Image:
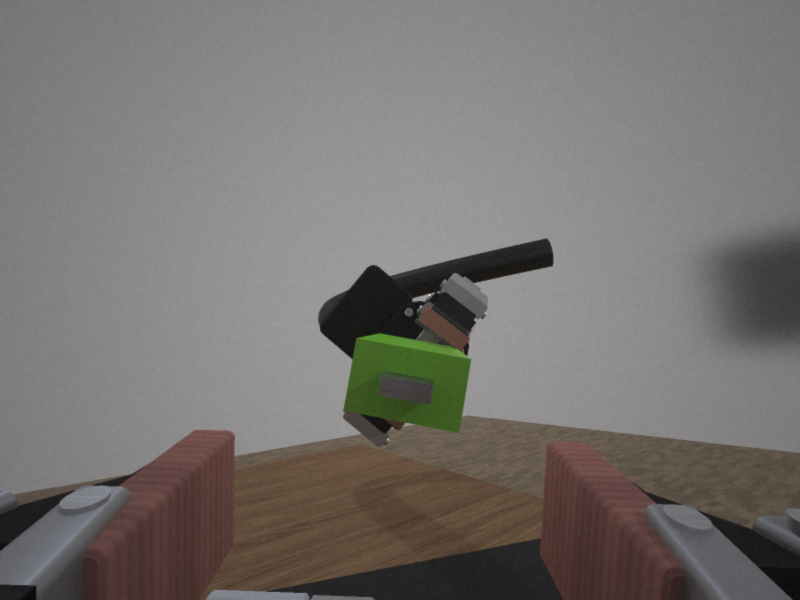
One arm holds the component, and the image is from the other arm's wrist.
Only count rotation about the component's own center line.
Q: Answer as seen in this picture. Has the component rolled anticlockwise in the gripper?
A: yes
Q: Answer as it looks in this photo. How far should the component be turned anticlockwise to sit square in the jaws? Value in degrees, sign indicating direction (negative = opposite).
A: -27.9
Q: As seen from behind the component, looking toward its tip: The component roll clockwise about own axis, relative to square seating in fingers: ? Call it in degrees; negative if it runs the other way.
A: 27.9
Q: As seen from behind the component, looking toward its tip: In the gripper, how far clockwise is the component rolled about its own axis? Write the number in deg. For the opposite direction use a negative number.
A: 27.9
